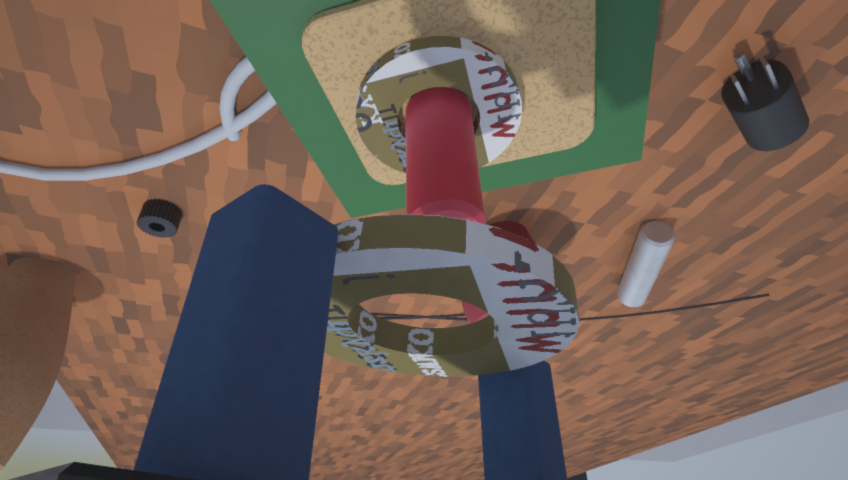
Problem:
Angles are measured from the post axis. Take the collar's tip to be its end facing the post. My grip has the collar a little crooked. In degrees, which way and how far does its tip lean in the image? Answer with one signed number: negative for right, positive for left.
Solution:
-5.9°
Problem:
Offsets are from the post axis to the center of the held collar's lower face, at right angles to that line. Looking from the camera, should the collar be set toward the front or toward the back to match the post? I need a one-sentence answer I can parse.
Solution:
It should be set toward the back.
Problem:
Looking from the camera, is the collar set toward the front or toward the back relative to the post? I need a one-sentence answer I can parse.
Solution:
It is set toward the front.
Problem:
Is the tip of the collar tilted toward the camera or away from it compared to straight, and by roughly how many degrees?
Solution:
Toward the camera, 2.3°
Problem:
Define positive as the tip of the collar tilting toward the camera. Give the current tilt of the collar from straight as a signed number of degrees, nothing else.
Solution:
2.3
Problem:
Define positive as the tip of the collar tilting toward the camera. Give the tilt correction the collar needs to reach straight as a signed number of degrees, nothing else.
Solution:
-2.3
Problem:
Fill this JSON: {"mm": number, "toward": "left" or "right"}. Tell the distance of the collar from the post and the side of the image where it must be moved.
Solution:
{"mm": 5.6, "toward": "right"}
